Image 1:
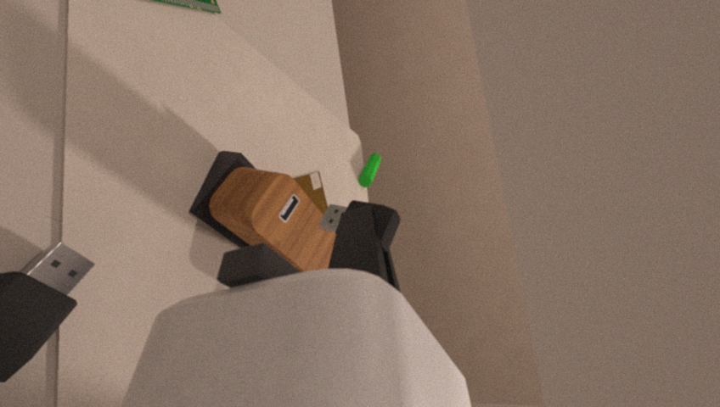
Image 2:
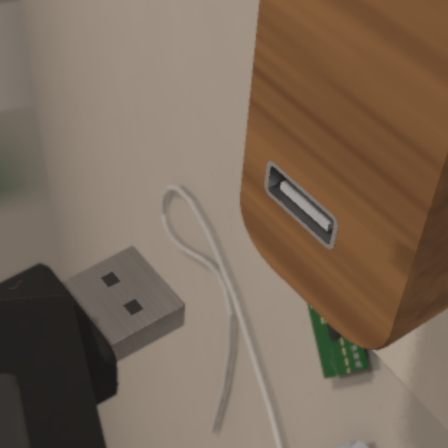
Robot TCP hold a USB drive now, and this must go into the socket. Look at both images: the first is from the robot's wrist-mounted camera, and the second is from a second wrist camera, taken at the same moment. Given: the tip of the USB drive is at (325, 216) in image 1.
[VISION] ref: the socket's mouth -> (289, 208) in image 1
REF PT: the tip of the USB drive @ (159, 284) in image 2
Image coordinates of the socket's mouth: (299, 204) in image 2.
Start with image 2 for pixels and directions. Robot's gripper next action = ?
It's lined up and straight, so push it straight in.
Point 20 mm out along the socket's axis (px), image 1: (320, 215)
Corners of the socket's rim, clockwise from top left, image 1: (293, 194), (298, 201), (285, 221), (279, 215)
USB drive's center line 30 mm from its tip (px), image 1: (383, 228)
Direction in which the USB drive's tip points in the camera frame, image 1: [-0.86, -0.13, 0.50]
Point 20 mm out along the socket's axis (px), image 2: (181, 272)
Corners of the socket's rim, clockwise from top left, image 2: (270, 164), (334, 220), (329, 246), (267, 190)
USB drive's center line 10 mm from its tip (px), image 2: (93, 318)
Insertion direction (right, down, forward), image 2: [0.85, -0.45, 0.28]
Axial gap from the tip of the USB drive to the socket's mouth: 0.0235 m
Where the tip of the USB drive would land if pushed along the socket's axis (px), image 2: (299, 204)
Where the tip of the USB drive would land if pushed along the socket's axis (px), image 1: (289, 207)
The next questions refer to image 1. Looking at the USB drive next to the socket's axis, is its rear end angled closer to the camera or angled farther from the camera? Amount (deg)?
Farther, 1°
